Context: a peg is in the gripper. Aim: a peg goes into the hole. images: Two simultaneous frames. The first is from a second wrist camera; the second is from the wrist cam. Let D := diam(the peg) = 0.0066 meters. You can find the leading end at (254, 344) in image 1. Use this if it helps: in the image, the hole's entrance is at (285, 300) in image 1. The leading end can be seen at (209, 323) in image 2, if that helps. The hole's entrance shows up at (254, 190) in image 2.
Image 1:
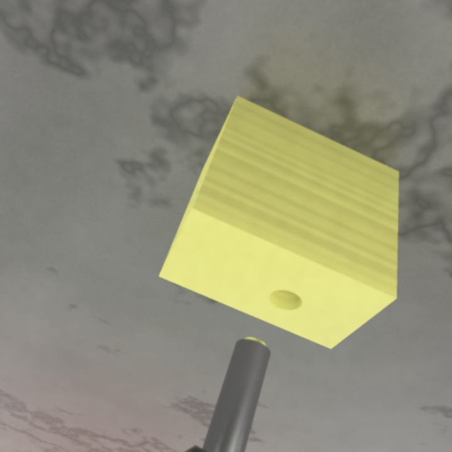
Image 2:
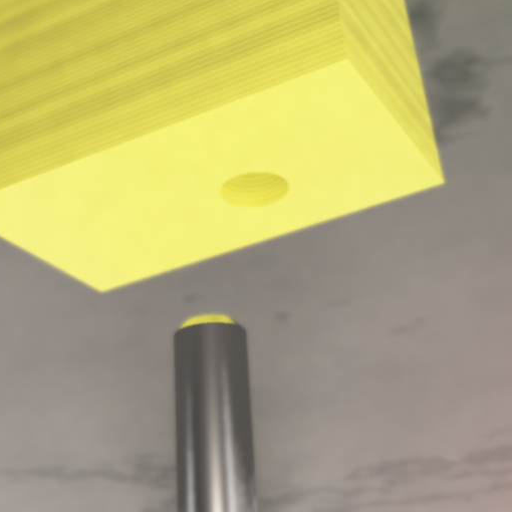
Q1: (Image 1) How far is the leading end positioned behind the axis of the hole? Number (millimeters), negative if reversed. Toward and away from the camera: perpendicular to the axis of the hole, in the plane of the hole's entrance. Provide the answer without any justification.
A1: -3.3

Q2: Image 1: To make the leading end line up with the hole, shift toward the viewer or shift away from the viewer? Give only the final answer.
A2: away

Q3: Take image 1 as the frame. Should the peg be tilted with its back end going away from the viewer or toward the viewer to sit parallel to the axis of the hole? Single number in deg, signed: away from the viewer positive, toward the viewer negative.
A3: -1

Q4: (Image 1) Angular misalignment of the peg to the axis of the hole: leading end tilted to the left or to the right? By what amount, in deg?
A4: 3° right

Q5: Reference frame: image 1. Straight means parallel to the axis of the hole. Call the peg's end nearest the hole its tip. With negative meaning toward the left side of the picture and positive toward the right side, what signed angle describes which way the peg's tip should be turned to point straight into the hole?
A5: -3°

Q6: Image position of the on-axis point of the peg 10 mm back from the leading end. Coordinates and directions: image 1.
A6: (239, 395)

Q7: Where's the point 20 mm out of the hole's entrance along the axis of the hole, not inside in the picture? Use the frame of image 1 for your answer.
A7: (267, 392)

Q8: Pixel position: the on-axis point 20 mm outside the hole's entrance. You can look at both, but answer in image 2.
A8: (273, 391)

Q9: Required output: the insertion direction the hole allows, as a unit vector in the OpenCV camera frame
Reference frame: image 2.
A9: [-0.09, -0.83, 0.55]

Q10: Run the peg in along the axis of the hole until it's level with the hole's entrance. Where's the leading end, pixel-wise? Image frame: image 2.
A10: (201, 197)

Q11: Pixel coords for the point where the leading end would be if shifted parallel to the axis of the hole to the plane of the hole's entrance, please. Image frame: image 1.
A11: (267, 286)

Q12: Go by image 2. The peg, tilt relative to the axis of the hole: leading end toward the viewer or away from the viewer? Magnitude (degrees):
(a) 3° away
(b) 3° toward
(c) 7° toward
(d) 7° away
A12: b
